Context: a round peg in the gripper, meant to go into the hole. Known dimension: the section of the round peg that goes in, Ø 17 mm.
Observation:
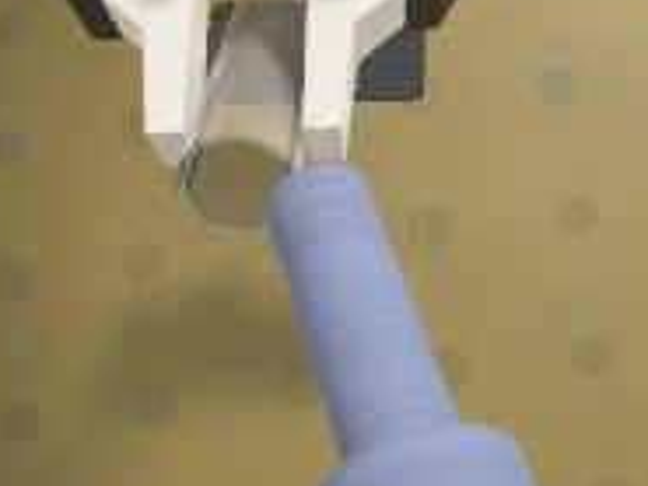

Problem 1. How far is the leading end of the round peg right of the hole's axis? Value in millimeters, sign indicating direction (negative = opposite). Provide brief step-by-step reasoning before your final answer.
Tip at [314, 193], hole at [236, 188]
Gap along the axis ≈ 3.9 mm
Pushed straight in, it lands at [316, 181]
Its miss has a component of 77.5 px right
Scale that way ≈ 5.99 px/mm
Offset = 77.5 / 5.99 = 12.9 mm
Answer: 12.9
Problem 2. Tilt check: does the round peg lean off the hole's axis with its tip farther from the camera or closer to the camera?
closer
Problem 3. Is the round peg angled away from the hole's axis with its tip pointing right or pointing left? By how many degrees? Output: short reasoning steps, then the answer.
Tip at [314, 193]
50 mm back along its center line: [400, 441]
If it were straight, that would be at [290, 401]
The difference has a component of 120.0 px right
At about 7.56 px/mm, that's 120.0 / 7.56 = 15.9 mm
Its back end leans asin(15.9 / 50) = 19° that way, so its tip points left
Answer: left, 19°
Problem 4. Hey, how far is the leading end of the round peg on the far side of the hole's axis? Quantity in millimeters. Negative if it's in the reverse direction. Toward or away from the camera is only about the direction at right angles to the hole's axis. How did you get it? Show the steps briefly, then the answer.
Tip at [314, 193], hole at [236, 188]
Gap along the axis ≈ 3.9 mm
Pushed straight in, it lands at [316, 181]
Its miss has a component of 20.3 px closer to the camera
Scale that way ≈ 5.11 px/mm
Offset = 20.3 / 5.11 = 4.0 mm
Answer: -4.0
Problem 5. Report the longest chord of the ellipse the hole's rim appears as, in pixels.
102 px
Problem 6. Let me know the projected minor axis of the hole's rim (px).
87 px
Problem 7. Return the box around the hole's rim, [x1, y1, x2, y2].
[185, 144, 287, 231]
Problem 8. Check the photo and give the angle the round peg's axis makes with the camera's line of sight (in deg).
45°
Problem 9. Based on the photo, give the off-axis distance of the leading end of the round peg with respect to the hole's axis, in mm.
13.5 mm
